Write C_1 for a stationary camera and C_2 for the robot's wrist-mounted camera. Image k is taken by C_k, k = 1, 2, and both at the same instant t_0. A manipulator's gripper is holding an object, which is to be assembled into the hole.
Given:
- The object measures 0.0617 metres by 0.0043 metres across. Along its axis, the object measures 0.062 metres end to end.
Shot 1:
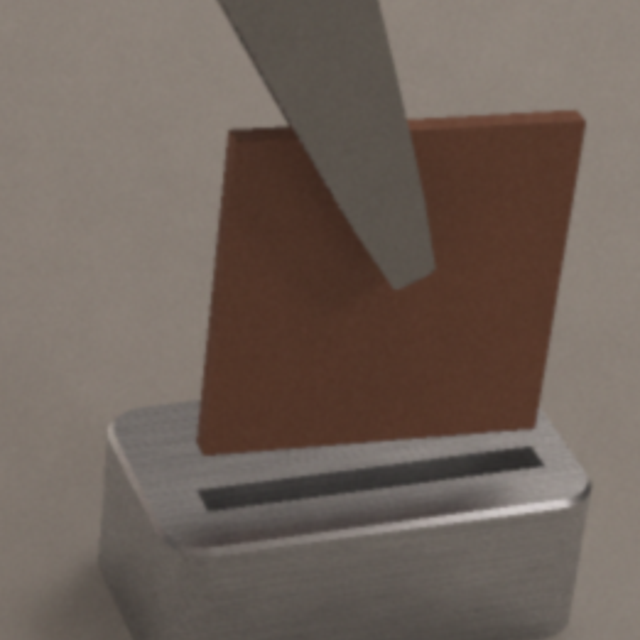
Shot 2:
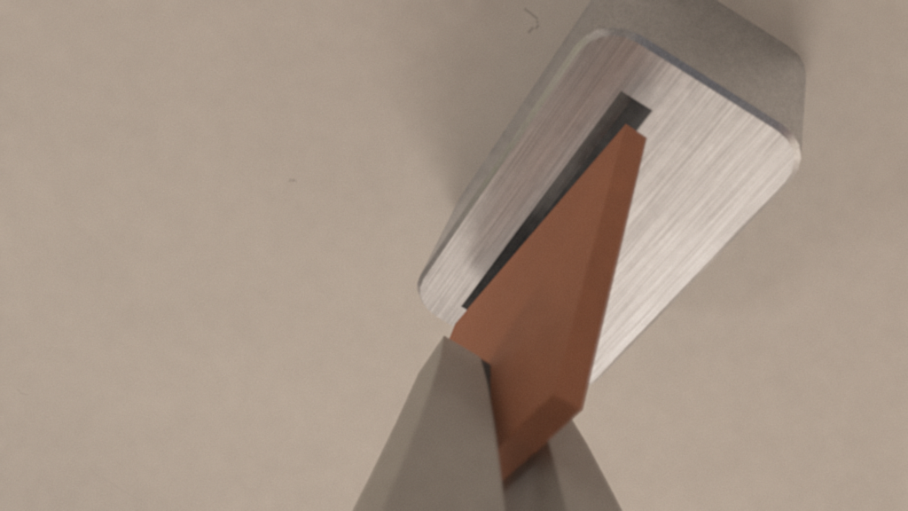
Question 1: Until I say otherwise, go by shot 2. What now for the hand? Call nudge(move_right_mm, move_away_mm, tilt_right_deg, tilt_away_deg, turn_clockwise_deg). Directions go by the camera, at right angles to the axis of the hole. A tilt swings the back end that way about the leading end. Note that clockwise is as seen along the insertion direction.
nudge(-0.4, 2.0, -2, -2, -2)
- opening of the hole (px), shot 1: (372, 478)
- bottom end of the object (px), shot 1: (367, 436)
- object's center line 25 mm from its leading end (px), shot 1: (383, 315)
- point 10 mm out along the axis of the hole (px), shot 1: (378, 432)
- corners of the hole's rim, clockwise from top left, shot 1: (196, 490), (531, 445), (545, 466), (207, 512)
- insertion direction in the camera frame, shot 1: [-0.04, 0.83, 0.55]
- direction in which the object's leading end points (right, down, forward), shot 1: [-0.06, 0.86, 0.51]
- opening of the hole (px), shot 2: (547, 218)
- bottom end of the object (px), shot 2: (541, 239)
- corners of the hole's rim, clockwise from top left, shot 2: (620, 90), (652, 110), (487, 322), (460, 306)
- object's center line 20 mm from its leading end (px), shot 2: (517, 311)
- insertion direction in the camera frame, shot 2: [0.28, -0.59, 0.75]
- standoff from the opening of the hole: 9 mm
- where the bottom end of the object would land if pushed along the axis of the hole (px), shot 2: (551, 211)
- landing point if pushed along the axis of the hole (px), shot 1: (361, 479)
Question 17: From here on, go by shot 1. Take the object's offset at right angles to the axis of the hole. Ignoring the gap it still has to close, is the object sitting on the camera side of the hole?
Yes
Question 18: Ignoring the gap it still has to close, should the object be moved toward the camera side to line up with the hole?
No
